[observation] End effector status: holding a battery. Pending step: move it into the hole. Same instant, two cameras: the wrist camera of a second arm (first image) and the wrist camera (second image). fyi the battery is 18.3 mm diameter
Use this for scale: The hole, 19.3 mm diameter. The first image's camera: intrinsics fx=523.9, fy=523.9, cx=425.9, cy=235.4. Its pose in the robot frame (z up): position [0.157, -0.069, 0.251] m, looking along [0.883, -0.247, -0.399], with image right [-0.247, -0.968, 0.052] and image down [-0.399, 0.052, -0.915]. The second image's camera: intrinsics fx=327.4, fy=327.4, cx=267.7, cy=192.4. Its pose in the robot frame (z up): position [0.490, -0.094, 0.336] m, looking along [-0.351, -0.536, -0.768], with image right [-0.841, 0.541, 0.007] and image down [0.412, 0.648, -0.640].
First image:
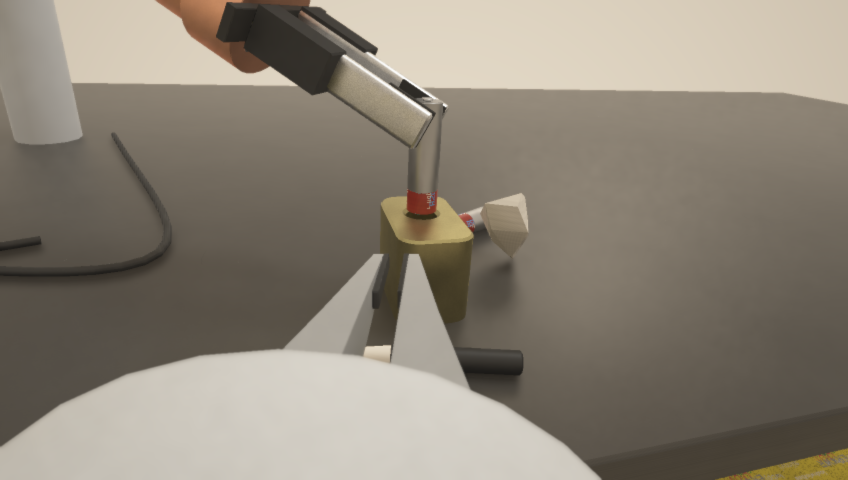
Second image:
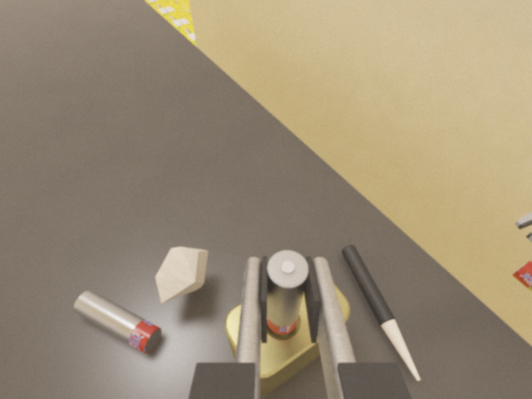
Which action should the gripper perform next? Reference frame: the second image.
It's lined up and straight, so push it straight in.
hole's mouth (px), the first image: (421, 212)
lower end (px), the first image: (421, 209)
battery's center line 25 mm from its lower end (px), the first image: (423, 169)
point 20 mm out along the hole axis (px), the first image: (423, 181)
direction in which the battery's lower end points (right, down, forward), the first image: [-0.05, 0.91, 0.40]
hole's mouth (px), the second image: (281, 319)
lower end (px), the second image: (282, 318)
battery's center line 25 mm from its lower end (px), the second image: (283, 302)
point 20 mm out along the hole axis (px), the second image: (282, 307)
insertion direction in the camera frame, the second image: [-0.01, 0.64, 0.77]
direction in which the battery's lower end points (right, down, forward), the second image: [-0.01, 0.64, 0.77]
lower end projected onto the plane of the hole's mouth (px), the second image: (281, 319)
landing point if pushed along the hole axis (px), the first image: (421, 212)
